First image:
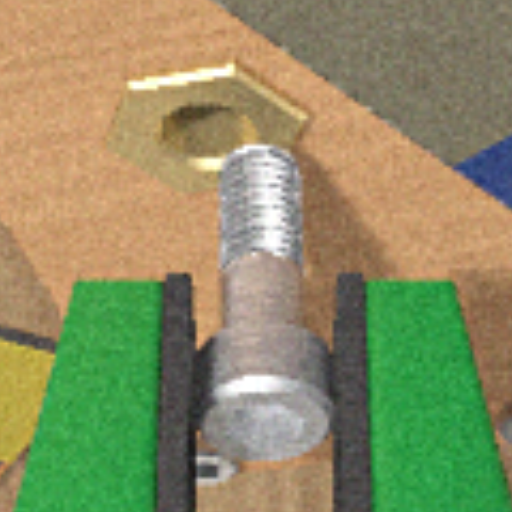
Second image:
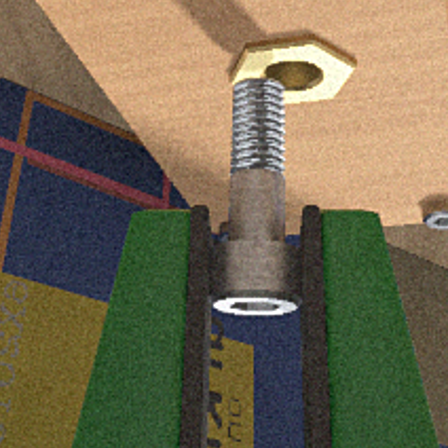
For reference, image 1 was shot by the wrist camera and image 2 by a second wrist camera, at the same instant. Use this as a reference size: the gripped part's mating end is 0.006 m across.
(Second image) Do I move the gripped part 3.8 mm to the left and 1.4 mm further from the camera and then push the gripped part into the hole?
No. That move goes the wrong way. Swing the gripped part's tail end 6° nearer to the camera, pivoting on its tip. Shift the gripped part 3.8 mm to the right and 1.4 mm further from the camera. Then push it straight in.
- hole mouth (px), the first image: x=205, y=136
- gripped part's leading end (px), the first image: x=259, y=170
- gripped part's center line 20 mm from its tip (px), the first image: x=264, y=396
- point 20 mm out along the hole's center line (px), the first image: x=200, y=376
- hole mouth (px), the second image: x=292, y=76
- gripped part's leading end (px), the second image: x=259, y=86
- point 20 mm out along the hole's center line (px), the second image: x=298, y=257
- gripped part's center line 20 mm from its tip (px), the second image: x=255, y=280
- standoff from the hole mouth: 2.0 mm
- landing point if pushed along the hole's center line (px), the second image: x=259, y=70
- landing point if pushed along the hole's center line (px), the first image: x=259, y=148
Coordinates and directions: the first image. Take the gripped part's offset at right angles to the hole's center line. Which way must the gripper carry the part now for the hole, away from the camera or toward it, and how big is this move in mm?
Toward the camera, 1.2 mm.
